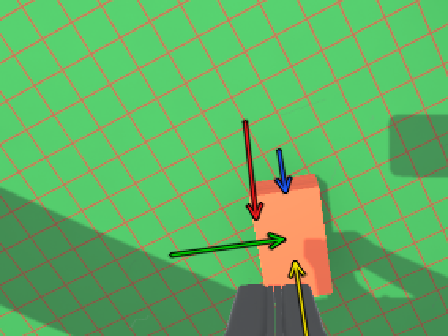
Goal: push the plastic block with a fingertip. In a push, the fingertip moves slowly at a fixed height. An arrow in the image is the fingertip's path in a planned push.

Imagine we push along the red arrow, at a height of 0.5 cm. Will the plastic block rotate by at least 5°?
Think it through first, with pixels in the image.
The push goes from [245, 121] to [256, 217].
In the image, it goes mostly down.
The center of mass is at [291, 237].
The push's line passes left of the center of mass.
Pushing down, left of the center of mass, turns it counterclockwise.
Answer: Yes.
